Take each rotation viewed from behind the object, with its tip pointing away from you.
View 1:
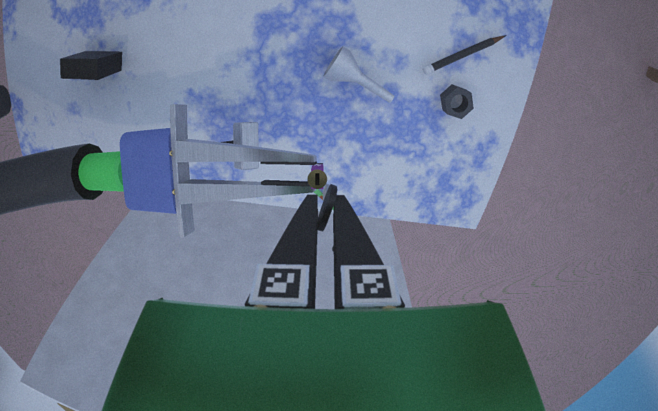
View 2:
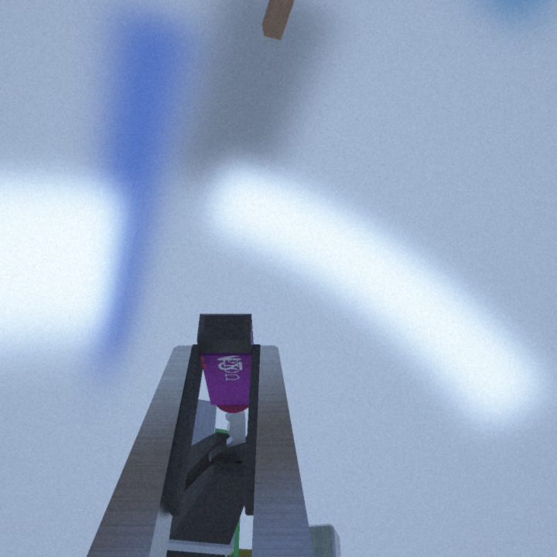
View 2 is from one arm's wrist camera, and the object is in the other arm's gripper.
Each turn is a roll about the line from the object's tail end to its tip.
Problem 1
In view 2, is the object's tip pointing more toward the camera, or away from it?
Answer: Toward
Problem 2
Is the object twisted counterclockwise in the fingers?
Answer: No
